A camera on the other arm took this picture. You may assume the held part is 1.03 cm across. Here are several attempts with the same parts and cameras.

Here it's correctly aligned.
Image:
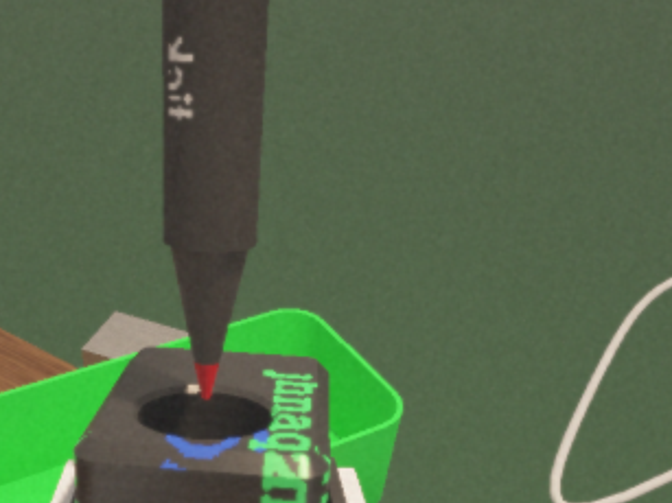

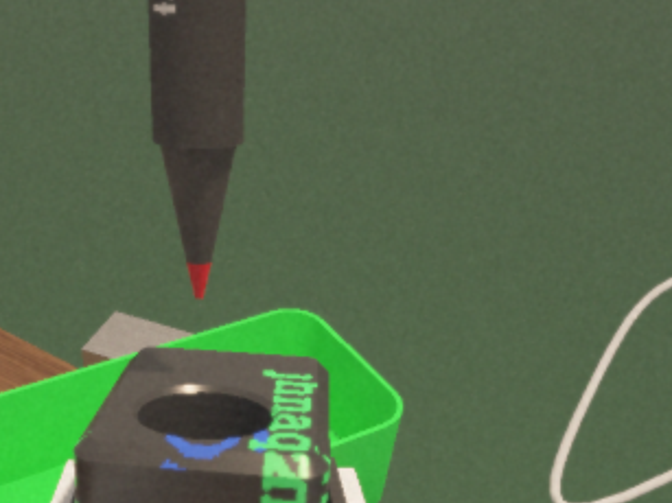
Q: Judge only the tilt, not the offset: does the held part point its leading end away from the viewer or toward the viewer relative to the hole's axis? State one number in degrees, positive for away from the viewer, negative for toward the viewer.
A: 4

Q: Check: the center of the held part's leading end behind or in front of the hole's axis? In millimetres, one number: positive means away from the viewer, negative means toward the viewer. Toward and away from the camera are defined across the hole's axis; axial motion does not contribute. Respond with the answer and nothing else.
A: 9.8

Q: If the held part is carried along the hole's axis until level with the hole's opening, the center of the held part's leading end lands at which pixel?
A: (197, 382)

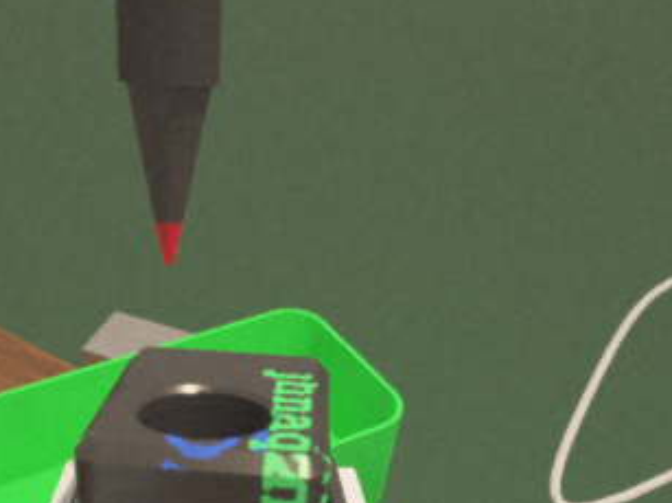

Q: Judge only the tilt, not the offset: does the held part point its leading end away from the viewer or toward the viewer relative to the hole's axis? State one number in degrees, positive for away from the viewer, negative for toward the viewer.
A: 0

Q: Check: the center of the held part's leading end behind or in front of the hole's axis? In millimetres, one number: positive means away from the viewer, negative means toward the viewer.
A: 0.6

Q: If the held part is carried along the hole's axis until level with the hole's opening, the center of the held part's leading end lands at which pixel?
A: (168, 407)

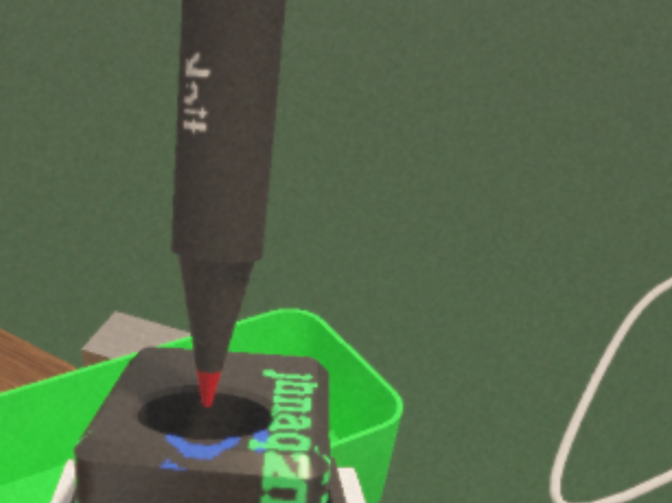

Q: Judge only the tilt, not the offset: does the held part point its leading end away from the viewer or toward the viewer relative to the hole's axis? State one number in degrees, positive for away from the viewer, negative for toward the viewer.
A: -1

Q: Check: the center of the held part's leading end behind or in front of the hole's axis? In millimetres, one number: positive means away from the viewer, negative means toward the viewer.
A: 1.2

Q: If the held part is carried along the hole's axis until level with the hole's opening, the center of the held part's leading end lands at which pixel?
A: (206, 406)

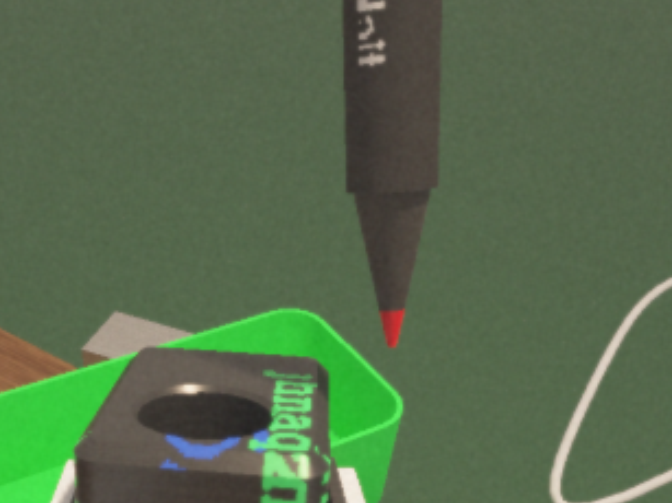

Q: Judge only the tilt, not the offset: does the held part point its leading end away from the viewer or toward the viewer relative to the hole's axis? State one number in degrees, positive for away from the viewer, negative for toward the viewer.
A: -4

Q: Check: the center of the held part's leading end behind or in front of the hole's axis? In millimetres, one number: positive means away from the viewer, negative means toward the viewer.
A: 7.2

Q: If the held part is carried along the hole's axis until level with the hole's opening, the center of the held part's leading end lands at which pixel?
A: (384, 401)
